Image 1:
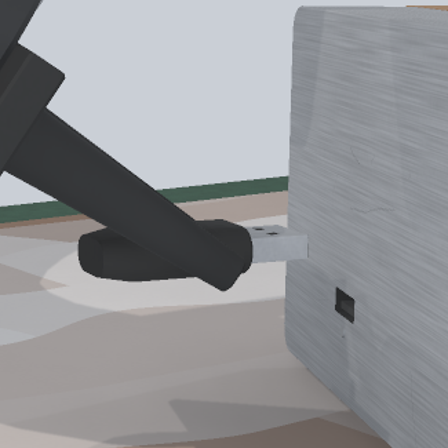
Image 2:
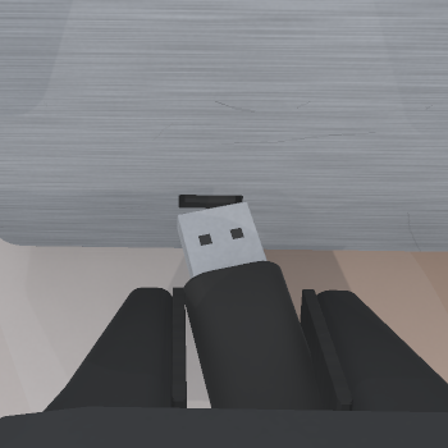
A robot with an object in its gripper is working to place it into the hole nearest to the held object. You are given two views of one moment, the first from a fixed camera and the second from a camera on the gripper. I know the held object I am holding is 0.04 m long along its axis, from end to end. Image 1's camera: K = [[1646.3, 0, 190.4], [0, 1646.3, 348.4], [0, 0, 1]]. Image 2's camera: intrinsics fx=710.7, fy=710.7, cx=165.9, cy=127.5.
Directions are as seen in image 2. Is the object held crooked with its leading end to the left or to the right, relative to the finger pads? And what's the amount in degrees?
13° left
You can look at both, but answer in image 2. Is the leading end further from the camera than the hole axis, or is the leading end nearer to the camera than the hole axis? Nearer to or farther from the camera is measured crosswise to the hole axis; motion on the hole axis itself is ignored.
Nearer
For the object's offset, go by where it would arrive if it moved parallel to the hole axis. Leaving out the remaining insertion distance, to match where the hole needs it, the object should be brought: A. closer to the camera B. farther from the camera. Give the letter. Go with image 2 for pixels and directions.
B
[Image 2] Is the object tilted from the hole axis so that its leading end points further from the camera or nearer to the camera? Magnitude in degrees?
1° nearer
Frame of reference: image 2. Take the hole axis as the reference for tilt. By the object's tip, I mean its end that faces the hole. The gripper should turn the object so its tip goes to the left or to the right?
So the tip goes to the right.
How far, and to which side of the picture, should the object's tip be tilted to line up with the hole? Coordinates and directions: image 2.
13° to the right
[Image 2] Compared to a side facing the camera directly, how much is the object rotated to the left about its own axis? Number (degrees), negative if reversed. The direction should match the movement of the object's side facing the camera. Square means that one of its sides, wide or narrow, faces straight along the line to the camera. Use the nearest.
-11
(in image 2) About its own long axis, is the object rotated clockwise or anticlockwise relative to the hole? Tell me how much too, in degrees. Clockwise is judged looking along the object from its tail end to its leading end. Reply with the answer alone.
0°
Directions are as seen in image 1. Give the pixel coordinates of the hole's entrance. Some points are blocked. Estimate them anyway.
[344, 305]
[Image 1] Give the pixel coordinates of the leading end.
[293, 241]
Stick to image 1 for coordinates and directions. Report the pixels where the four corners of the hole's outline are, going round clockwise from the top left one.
[335, 286], [354, 299], [353, 324], [335, 310]
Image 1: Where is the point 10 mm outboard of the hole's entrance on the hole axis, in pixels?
[292, 306]
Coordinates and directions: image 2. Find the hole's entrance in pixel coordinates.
[210, 201]
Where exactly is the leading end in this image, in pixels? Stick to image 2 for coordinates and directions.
[211, 214]
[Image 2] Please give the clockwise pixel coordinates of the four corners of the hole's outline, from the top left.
[178, 194], [243, 195], [241, 208], [178, 207]
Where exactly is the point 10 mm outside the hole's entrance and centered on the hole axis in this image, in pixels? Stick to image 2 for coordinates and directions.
[211, 248]
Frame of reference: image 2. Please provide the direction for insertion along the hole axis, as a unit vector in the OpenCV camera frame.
[0.02, -0.78, 0.62]
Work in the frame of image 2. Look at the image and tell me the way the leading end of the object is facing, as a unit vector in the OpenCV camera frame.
[-0.21, -0.77, 0.60]
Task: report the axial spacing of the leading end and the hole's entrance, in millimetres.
10.1
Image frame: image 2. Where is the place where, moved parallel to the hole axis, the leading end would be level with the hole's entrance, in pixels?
[210, 165]
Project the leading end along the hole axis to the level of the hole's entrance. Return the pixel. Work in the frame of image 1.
[346, 240]
